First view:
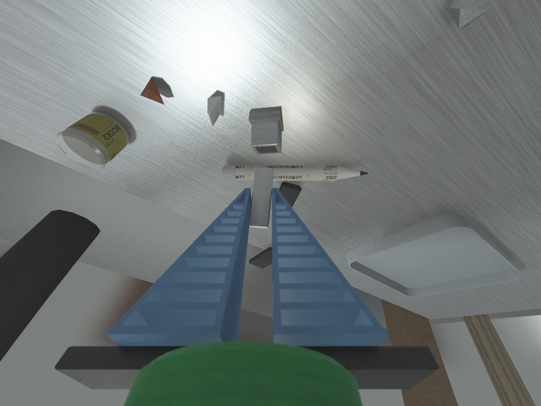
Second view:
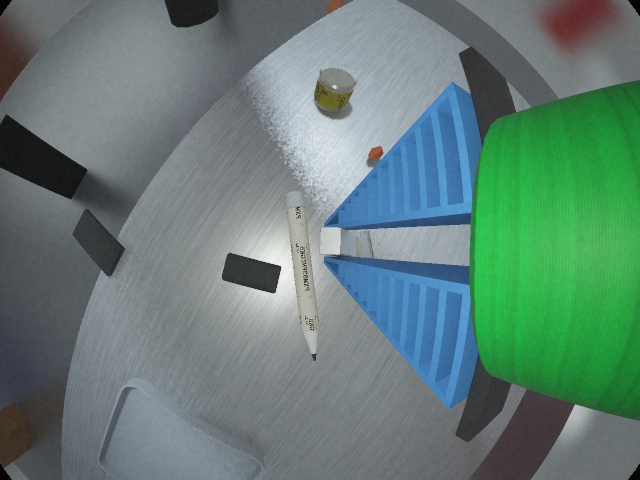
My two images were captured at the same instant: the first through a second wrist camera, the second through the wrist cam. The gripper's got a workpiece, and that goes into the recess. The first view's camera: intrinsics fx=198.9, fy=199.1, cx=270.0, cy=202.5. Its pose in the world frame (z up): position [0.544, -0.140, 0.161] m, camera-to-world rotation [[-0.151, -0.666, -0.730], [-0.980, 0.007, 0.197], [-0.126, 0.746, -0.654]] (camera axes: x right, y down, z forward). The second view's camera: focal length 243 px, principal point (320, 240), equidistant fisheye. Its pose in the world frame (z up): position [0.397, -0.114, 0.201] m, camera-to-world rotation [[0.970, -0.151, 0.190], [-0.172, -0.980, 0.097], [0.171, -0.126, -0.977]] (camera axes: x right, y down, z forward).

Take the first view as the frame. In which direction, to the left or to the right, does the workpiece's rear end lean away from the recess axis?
left
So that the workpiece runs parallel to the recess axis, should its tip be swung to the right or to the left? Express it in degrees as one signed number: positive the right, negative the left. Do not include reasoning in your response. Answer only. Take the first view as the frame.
-4
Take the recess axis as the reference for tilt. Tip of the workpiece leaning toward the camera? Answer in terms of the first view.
No
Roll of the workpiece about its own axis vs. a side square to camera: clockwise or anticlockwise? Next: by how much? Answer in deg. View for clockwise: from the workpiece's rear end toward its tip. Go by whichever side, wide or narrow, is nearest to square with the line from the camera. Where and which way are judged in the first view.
4° anticlockwise
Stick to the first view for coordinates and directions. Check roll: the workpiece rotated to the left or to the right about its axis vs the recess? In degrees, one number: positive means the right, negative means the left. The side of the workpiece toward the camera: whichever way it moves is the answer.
11
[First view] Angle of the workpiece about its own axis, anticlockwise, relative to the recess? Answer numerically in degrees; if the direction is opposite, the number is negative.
-11
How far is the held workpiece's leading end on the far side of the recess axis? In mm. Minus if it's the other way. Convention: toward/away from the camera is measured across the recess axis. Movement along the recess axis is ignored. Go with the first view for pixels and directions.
-3.7
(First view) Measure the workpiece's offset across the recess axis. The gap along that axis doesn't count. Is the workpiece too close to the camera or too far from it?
Too close
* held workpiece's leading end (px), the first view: (264, 170)
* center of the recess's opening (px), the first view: (266, 149)
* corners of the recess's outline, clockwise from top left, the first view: (254, 147), (275, 145), (278, 152), (258, 153)
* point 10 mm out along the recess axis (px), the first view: (266, 161)
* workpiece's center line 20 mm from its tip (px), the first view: (262, 194)
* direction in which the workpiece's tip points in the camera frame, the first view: [0.09, -0.97, 0.22]
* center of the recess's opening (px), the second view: (350, 247)
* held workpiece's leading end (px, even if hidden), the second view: (348, 246)
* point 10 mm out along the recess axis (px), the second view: (346, 248)
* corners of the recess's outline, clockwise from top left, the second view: (340, 238), (357, 235), (361, 257), (344, 259)
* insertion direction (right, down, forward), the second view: [0.42, 0.02, 0.91]
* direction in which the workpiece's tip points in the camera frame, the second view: [0.31, 0.09, 0.95]
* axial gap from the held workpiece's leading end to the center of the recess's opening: 18.0 mm
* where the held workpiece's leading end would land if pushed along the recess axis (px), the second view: (355, 246)
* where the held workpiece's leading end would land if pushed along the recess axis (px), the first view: (265, 148)
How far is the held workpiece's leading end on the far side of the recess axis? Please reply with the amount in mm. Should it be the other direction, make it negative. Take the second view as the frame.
-3.8
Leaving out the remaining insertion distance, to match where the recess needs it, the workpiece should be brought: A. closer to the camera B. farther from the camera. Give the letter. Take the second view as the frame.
B
